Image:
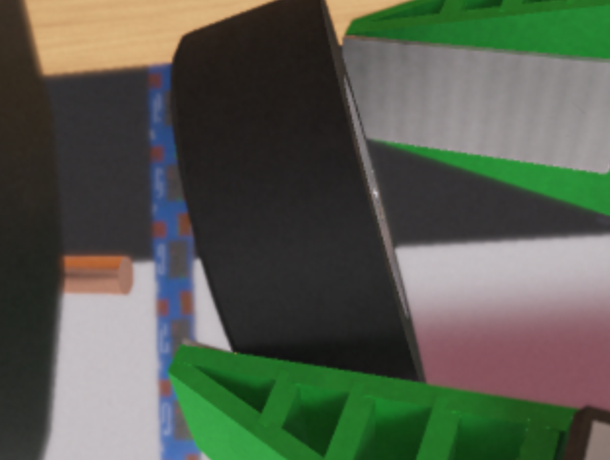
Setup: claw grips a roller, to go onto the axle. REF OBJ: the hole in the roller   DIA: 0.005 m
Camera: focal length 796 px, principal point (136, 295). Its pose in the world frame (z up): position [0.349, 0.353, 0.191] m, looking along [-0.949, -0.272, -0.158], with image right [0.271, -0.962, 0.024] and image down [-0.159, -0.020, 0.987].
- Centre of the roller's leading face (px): (242, 234)
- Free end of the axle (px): (126, 275)
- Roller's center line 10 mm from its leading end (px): (337, 207)
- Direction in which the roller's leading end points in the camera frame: [-0.91, 0.24, 0.33]
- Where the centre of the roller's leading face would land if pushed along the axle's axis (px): (104, 235)
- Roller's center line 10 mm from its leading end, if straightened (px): (339, 233)
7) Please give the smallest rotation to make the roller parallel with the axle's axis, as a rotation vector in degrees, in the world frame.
[-12, -10, 2]
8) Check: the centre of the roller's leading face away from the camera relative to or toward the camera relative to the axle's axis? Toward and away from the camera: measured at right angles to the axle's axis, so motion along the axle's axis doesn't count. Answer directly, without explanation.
Toward
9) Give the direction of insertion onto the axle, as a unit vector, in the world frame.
[-0.63, 0.77, -0.11]
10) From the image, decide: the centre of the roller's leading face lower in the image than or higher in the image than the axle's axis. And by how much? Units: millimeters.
Higher, 4.7 mm
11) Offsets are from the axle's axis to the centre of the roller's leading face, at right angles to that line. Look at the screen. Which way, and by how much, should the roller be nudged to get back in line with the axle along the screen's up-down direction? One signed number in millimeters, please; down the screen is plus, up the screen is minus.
+4.7 mm
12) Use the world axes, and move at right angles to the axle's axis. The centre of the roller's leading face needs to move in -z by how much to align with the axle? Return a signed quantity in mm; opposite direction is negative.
-3.5
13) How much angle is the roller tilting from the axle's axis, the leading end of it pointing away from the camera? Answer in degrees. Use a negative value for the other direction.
-5
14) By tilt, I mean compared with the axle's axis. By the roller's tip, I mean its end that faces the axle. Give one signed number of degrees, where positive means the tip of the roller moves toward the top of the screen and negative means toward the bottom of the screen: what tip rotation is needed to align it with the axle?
15
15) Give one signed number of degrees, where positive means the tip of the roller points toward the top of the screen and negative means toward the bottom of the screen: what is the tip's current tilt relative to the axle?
-15
